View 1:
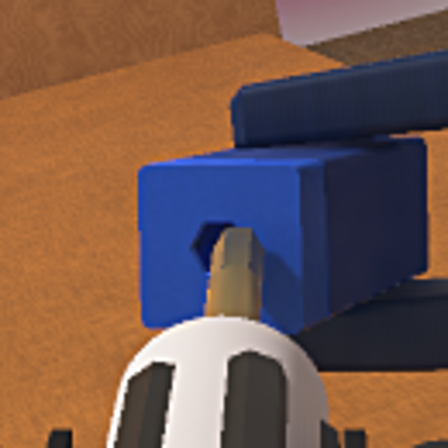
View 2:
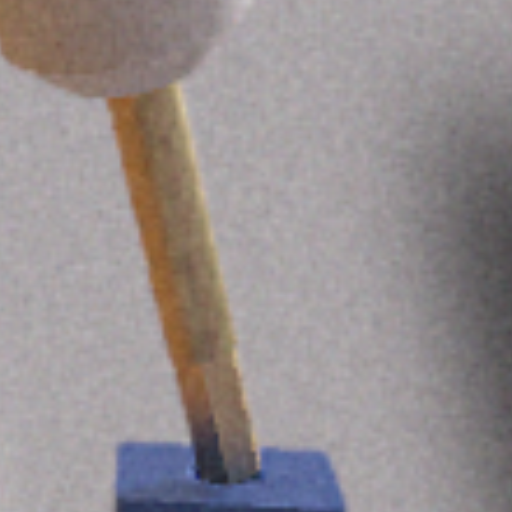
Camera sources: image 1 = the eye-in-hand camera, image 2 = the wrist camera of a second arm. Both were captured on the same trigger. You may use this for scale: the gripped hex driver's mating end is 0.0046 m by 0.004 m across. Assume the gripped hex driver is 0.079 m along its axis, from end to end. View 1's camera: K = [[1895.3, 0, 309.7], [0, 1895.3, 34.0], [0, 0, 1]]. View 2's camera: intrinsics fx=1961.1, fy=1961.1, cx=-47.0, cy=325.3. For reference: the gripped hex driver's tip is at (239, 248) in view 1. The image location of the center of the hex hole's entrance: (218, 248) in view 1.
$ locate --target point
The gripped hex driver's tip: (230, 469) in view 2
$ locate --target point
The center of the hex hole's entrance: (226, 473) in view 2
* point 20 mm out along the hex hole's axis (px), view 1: (122, 278)
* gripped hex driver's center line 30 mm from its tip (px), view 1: (224, 394)
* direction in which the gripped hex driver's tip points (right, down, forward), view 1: [0.00, -0.26, 0.97]
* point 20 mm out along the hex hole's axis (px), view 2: (241, 185)
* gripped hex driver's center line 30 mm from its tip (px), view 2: (137, 69)
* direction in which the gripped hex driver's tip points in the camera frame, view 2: [0.26, 0.85, 0.47]
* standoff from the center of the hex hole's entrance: 0.001 m
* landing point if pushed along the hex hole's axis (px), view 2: (230, 482)
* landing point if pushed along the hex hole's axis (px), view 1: (242, 246)
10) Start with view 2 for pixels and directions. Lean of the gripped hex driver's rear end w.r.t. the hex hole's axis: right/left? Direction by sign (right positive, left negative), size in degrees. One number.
-13
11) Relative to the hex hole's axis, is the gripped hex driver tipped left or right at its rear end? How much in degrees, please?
left, 13°
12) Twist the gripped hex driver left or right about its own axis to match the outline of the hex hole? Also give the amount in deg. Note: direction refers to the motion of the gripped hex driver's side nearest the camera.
right, 4°
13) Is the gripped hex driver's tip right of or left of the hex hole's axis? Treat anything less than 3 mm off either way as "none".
none
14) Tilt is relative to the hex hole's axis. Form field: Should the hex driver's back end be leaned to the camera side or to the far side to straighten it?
The back end should be leaned 21° to the far side.
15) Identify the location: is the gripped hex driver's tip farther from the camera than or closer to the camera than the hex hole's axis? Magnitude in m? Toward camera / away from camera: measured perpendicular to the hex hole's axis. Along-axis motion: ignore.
closer, 0.002 m
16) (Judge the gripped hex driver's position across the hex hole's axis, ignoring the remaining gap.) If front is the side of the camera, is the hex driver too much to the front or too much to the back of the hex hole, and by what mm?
Too much to the front, 2 mm.
